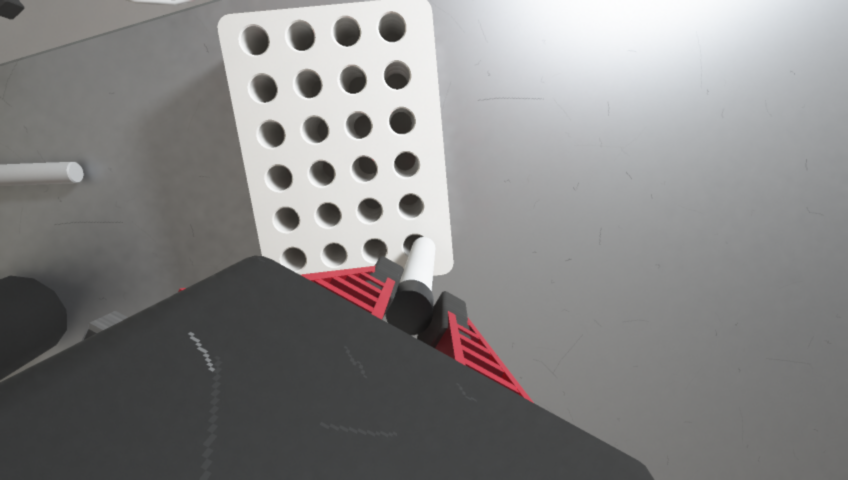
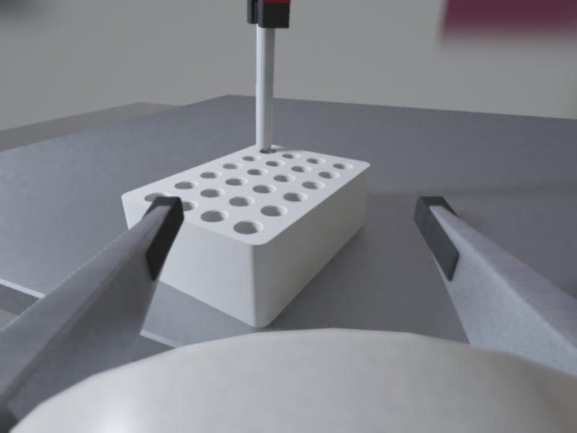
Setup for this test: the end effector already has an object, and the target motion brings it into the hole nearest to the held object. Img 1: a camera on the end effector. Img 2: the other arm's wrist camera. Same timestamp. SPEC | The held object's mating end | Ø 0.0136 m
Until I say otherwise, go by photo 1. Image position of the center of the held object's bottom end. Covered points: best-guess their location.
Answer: (423, 248)
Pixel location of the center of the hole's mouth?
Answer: (414, 246)
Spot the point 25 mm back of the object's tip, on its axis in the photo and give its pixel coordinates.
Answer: (421, 257)
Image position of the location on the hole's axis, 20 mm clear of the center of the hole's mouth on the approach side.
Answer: (416, 255)
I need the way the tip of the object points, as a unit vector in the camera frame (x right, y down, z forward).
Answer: [0.05, -0.18, 0.98]
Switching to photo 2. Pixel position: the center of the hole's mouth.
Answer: (268, 151)
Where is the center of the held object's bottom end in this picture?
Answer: (263, 146)
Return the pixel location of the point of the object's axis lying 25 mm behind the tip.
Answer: (264, 118)
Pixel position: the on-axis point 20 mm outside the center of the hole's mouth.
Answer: (267, 128)
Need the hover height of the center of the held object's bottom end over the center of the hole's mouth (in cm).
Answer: 0.32
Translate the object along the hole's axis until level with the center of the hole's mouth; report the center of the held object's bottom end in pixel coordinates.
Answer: (264, 150)
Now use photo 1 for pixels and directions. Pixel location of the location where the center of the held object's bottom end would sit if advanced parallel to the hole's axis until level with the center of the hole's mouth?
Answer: (423, 246)
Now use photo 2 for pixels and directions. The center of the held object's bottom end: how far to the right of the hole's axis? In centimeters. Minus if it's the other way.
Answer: -0.35
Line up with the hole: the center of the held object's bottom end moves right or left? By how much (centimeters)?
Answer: 0.35 cm right
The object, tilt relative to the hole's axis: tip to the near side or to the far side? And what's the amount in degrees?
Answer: 6.4° to the far side
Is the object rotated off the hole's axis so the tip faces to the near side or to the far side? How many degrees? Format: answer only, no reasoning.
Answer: 6.4° to the far side
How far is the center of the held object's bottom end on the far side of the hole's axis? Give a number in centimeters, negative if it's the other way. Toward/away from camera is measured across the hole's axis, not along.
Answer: +0.37
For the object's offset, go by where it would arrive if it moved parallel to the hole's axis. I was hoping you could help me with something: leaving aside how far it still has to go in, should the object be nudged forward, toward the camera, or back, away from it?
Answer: forward
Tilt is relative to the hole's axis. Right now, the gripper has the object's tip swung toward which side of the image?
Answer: Left
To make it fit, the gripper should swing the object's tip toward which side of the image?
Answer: Right
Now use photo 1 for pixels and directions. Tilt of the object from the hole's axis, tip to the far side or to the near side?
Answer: far side
